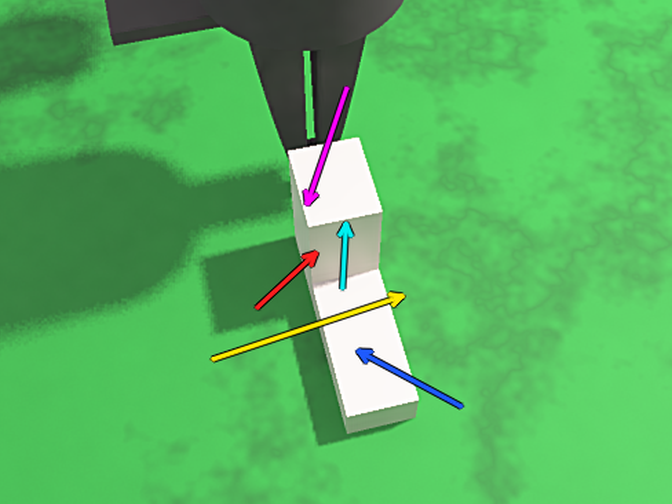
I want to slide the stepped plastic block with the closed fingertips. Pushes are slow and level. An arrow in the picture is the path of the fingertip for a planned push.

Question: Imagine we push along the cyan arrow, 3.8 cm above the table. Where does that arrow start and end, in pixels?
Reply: From (342, 288) to (346, 224)

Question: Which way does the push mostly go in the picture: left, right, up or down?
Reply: up

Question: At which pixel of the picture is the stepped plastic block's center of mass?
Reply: (344, 266)

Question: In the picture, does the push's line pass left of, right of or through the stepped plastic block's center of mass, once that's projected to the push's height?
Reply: Through it

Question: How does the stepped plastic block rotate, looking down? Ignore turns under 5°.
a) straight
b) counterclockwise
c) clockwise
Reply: a
